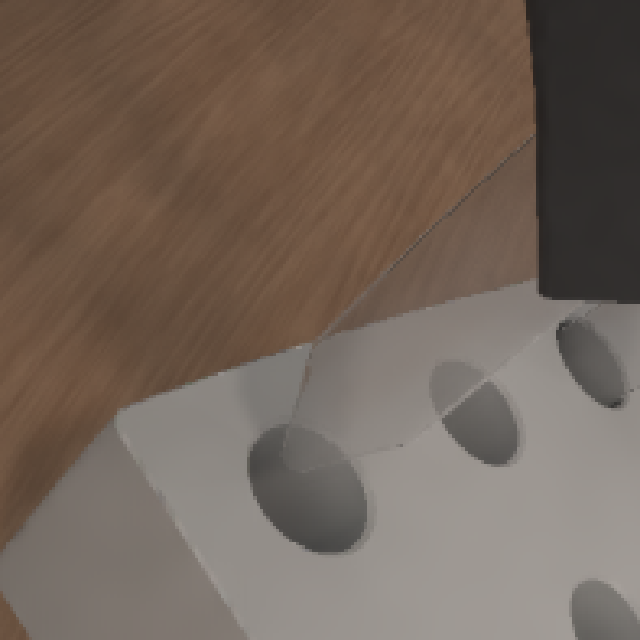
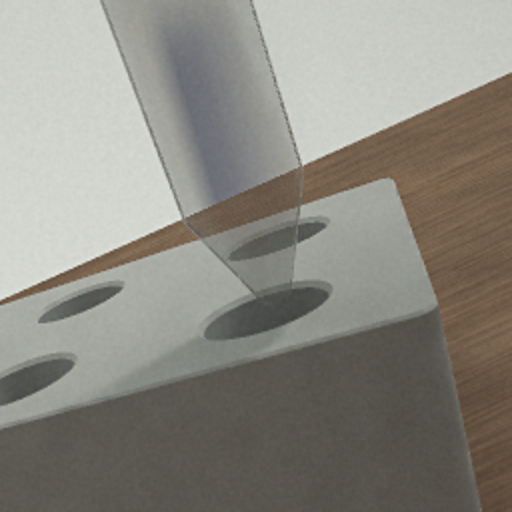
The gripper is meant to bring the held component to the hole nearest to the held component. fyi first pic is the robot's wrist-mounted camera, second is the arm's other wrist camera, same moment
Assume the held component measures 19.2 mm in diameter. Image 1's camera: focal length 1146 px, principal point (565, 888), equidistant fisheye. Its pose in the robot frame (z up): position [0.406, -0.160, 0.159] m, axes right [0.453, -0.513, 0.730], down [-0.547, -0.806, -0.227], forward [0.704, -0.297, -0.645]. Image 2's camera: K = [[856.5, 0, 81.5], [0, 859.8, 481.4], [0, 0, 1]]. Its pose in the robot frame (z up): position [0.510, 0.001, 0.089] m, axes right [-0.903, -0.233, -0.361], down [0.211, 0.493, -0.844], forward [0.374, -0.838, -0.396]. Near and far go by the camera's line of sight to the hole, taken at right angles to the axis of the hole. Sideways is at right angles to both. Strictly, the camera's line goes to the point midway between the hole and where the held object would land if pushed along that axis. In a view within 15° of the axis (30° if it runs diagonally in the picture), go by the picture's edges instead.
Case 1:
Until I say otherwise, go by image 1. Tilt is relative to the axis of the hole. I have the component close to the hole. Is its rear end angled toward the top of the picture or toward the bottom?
Top

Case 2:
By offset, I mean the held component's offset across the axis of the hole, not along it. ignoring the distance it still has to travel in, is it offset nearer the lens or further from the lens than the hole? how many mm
nearer the lens, 2 mm

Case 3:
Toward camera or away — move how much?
2 mm away from the camera.
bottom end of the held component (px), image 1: (295, 458)
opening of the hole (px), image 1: (313, 484)
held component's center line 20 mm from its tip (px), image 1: (381, 376)
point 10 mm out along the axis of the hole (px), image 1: (356, 452)
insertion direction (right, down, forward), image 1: [-0.73, 0.23, 0.65]
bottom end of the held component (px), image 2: (276, 296)
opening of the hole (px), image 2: (263, 309)
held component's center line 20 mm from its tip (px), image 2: (236, 178)
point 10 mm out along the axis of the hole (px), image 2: (246, 252)
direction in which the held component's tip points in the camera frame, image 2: [0.41, 0.80, 0.45]
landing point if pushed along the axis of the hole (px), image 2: (280, 312)
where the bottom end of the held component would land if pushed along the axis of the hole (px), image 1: (284, 467)
